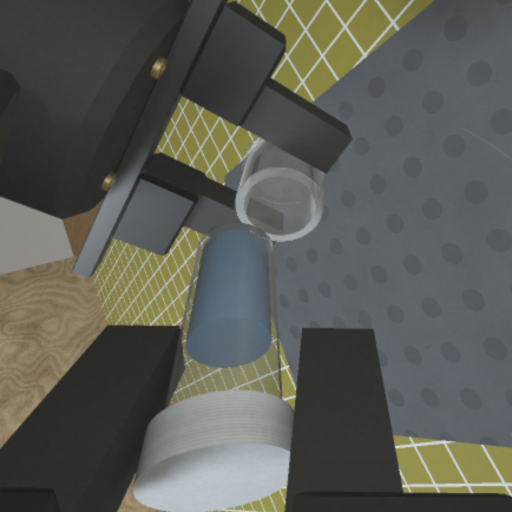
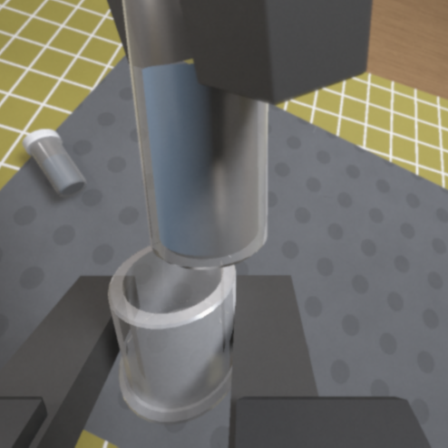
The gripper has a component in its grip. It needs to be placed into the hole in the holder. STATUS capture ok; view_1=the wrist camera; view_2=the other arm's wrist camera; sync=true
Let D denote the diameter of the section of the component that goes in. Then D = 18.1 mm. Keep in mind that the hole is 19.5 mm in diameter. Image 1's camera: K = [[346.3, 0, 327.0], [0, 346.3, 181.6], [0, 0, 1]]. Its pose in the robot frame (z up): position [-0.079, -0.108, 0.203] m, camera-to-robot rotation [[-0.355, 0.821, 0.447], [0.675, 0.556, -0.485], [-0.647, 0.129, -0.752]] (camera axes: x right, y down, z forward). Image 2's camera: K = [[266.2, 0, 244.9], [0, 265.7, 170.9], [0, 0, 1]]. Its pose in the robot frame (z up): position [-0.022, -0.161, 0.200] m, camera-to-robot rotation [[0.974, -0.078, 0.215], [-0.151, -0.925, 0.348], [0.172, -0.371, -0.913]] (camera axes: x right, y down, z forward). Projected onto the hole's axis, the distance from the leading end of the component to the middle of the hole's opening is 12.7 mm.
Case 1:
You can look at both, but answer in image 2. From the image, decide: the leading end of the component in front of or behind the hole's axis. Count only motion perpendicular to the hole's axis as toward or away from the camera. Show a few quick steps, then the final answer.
Image 2: tip at (210, 239), hole at (174, 272)
Image 1: tip at (236, 248), hole at (280, 207)
Let g be the gap along the axis, d the offset away from image 2's camera, and s the offset to the right in image 2
s ≈ 6.7 mm
In image 2 it looks 3.8 mm out along the axis: 0.76 g + 0.65 d - 0.05 s = 3.8
In image 1 it looks -9.7 mm across the axis (right is positive): 0.98 d - 0.2 s = -9.7
Solving: g = 12.7 mm, d = -8.5 mm
So: In front

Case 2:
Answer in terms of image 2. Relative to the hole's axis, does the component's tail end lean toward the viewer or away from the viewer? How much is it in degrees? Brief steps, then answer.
If it were straight, the component would be seen about 55° from end-on
It's seen about 62° from end-on
Its tail end leans 62 - 55 = 7° away from the viewer, so its tip points toward the viewer
So: Away, 7°

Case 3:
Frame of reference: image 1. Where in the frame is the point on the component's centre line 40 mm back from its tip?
(223, 433)

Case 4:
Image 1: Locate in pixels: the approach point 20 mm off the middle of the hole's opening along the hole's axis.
(275, 257)

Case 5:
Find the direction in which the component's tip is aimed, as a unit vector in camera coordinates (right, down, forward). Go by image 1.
[-0.17, -0.53, 0.83]

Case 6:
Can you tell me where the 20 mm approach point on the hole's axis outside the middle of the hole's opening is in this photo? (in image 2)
(164, 181)

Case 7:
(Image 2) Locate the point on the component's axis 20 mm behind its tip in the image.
(203, 112)

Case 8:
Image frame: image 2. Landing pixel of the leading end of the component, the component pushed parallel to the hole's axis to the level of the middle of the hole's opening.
(213, 299)

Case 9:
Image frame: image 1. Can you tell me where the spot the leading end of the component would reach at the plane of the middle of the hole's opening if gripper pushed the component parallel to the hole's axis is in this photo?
(243, 218)
